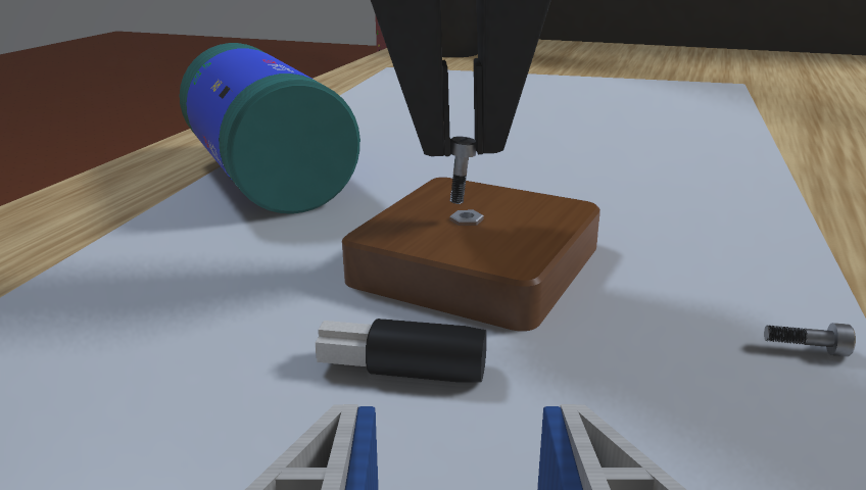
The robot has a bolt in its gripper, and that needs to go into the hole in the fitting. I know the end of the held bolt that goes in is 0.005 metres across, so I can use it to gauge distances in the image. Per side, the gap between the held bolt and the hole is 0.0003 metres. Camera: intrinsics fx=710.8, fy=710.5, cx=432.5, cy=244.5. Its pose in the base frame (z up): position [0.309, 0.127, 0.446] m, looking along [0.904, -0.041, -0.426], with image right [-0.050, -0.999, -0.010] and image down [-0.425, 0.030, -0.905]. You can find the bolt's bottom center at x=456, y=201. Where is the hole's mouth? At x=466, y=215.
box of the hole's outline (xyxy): [459, 212, 474, 218]
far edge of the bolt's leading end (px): x=456, y=199
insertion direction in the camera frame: [0.01, 0.90, 0.43]
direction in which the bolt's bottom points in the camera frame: [-0.10, 0.91, 0.40]
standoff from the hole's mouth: 5.9 mm
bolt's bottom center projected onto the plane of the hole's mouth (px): x=456, y=217
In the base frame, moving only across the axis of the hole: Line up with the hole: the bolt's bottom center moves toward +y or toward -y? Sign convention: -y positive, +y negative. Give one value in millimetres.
3.8
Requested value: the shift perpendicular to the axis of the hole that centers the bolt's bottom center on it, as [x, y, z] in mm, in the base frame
[1.4, -3.8, 0.0]
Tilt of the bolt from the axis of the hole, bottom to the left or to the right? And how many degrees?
left, 6°
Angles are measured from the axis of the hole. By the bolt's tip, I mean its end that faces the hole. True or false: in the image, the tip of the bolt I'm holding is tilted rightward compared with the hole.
False
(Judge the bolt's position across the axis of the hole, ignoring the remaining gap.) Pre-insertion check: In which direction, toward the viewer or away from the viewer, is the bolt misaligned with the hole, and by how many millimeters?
Toward the viewer, 1.7 mm
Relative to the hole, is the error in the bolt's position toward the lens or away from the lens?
Toward the lens
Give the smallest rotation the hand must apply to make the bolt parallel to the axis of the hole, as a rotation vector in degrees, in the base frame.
[-6, -1, 0]
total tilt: 6°
